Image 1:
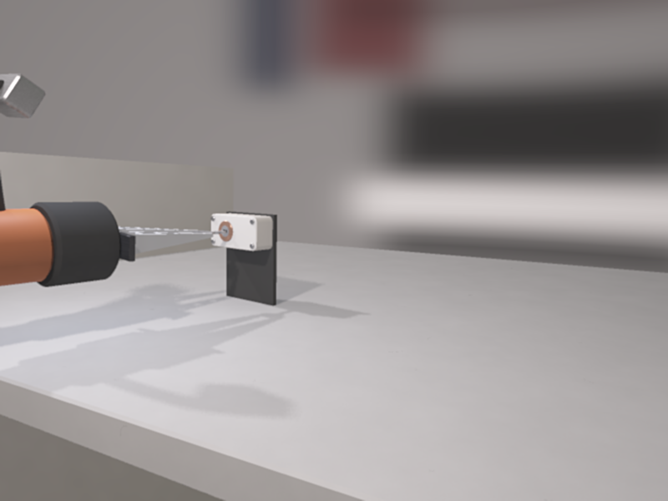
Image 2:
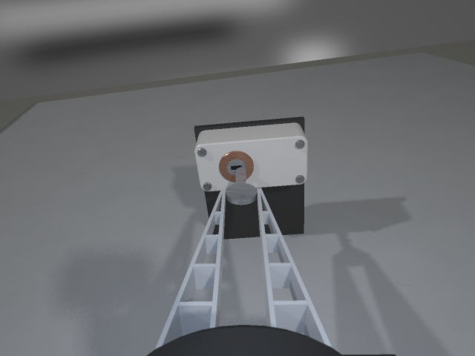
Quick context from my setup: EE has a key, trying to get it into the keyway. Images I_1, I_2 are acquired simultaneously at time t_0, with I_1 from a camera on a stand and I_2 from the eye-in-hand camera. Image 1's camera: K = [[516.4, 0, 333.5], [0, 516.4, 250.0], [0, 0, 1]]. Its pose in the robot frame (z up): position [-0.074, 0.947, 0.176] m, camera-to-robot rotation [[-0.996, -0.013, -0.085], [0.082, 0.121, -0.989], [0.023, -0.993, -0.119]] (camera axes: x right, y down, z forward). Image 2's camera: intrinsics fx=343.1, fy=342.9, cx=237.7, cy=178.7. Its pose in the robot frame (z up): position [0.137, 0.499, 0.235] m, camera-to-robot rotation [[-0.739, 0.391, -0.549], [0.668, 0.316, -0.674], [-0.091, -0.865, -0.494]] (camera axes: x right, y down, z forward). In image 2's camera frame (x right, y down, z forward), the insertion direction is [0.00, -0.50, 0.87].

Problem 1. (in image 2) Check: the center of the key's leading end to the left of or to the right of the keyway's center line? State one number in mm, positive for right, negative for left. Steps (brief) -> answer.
Leading end at (241, 169), keyway at (236, 167)
Gap along the axis ≈ 1.5 mm
Pushed straight in, it lands at (241, 168)
Its miss has a component of 4.6 px right
Scale that way ≈ 1.42 px/mm
Offset = 4.6 / 1.42 = 3.2 mm
Final answer: 3.2
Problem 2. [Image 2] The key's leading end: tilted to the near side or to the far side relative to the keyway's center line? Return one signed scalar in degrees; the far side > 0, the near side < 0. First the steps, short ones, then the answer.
Leading end at (241, 169)
30 mm back along its center line: (241, 191)
If it were straight, that would be at (241, 191)
The difference has a component of 0.0 px to the far side
At about 1.36 px/mm, that's 0.0 / 1.36 = 0.0 mm
Its rear end leans asin(0.0 / 30) = 0° that way
Final answer: 0
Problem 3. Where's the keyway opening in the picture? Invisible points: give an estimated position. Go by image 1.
(225, 231)
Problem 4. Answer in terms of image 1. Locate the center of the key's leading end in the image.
(225, 231)
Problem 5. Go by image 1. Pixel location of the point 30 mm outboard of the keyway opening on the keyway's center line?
(204, 232)
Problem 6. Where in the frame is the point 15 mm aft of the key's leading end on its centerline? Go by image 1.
(215, 232)
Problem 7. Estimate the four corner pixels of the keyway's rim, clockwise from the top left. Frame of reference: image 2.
(230, 166), (241, 165), (242, 169), (231, 170)
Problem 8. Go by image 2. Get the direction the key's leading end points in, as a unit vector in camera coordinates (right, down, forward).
[0.00, -0.50, 0.87]
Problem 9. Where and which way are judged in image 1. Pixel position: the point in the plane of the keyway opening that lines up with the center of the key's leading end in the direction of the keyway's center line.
(226, 231)
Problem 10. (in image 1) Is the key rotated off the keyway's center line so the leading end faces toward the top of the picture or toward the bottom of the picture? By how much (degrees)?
0°
